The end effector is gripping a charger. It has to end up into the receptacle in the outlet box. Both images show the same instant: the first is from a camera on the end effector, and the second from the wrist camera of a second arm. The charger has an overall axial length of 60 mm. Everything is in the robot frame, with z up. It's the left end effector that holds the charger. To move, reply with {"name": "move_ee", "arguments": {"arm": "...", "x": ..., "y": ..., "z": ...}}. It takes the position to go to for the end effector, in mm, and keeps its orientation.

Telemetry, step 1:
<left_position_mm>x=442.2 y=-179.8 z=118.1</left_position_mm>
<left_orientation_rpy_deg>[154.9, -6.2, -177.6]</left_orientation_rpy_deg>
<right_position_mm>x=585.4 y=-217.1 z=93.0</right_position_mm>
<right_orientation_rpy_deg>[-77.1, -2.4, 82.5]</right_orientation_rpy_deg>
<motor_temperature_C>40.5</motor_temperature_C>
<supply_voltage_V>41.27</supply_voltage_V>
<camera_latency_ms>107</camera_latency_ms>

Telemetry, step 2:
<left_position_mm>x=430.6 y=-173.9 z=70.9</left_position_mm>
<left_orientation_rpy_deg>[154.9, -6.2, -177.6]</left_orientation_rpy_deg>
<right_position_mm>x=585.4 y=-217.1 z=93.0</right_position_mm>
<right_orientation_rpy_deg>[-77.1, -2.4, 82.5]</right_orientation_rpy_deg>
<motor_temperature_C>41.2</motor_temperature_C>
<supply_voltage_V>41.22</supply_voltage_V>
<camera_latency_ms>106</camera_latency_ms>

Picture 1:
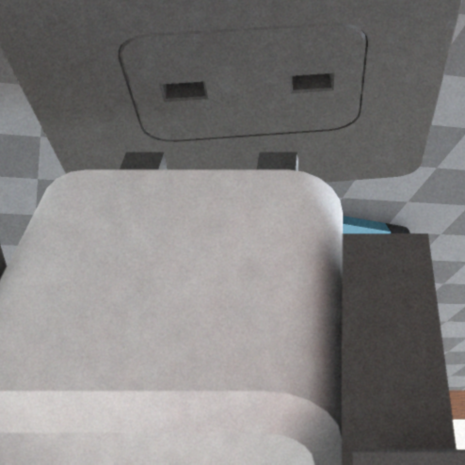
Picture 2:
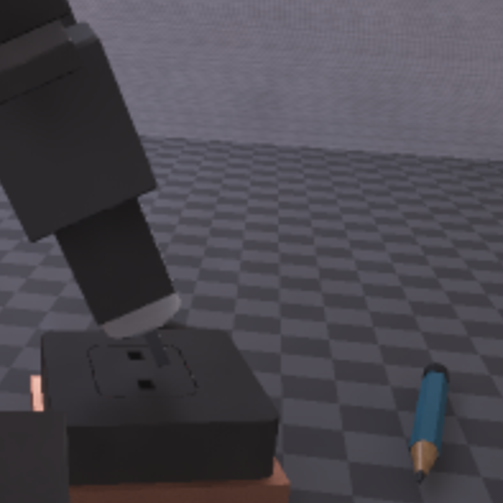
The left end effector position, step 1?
x=442.2 y=-179.8 z=118.1
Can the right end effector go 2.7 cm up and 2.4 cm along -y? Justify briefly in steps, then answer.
Now at x=585.4 y=-217.1 z=93.0
Move by x=0.0 y=-24.0 z=27.0
x: 585.4 + 0.0 = 585.4
y: -217.1 - 24.0 = -241.1
z: 93.0 + 27.0 = 120.0
So: {"name": "move_ee", "arguments": {"arm": "right", "x": 585.4, "y": -241.1, "z": 120.0}}
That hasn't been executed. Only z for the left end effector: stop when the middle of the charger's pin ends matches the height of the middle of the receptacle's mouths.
{"name": "move_ee", "arguments": {"arm": "left", "x": 430.6, "y": -173.9, "z": 58.8}}
